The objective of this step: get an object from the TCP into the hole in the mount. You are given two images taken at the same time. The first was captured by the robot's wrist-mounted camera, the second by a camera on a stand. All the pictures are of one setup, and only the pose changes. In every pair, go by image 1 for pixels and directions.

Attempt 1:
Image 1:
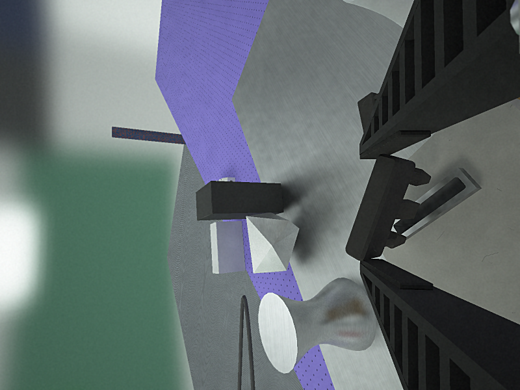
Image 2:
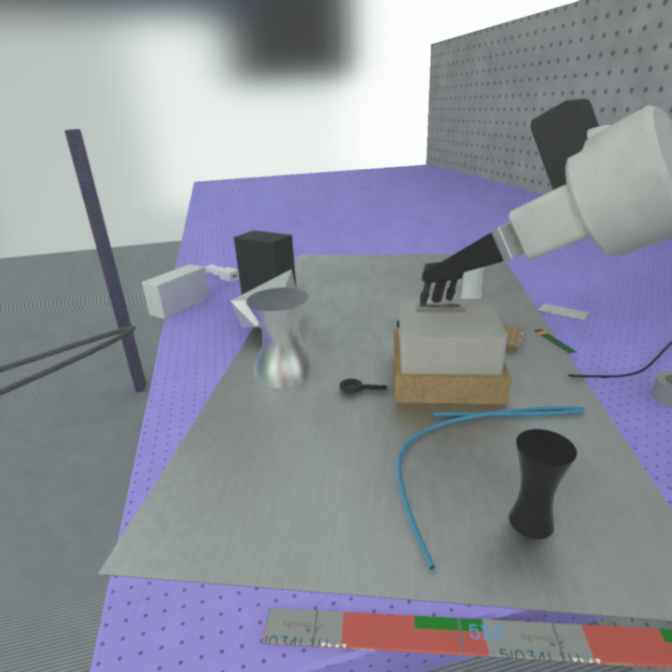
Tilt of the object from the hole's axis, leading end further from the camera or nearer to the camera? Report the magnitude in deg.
Further, 11.8°

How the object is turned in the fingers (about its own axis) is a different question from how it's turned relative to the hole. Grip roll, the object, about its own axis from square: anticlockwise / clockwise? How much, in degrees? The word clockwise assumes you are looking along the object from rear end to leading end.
Clockwise, 21.1°

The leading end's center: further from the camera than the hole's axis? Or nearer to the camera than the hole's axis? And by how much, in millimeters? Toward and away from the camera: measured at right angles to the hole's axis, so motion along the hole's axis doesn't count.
Further, 4 mm

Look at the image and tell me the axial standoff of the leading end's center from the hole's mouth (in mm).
3 mm

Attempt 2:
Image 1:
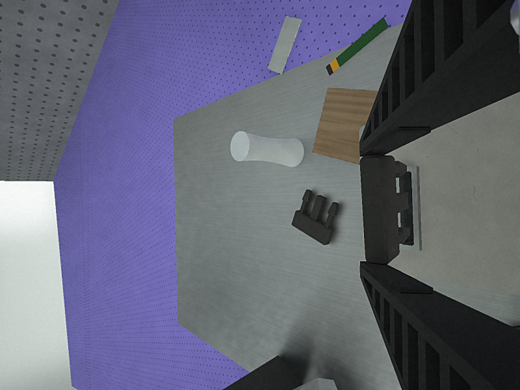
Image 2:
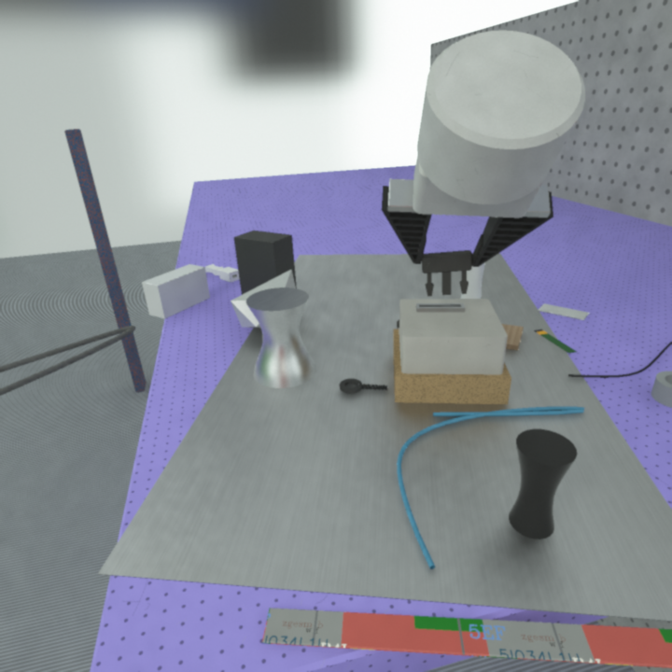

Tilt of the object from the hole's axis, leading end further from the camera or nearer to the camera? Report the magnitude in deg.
Further, 3.8°

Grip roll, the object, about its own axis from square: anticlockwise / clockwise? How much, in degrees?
Anticlockwise, 0.1°

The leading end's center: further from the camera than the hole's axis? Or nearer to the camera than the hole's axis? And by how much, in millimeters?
Nearer, 3 mm

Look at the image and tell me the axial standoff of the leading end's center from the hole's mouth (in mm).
11 mm

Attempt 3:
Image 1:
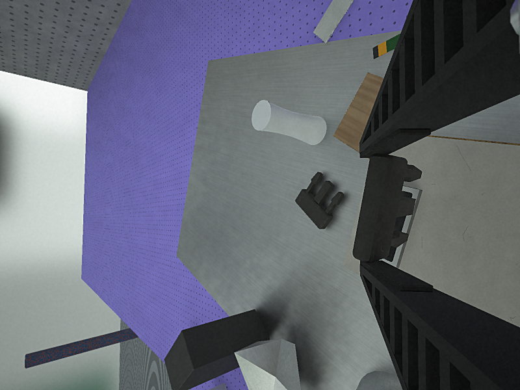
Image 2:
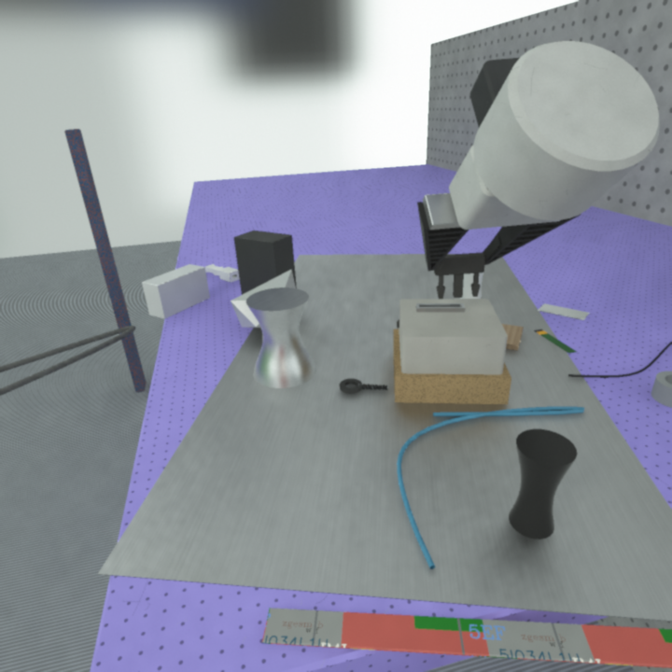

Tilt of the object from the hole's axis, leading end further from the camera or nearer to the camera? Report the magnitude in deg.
Further, 2.6°

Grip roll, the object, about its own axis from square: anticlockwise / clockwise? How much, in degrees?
Clockwise, 12.7°

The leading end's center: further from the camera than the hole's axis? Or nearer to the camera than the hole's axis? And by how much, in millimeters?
Nearer, 10 mm

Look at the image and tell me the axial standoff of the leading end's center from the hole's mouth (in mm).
11 mm
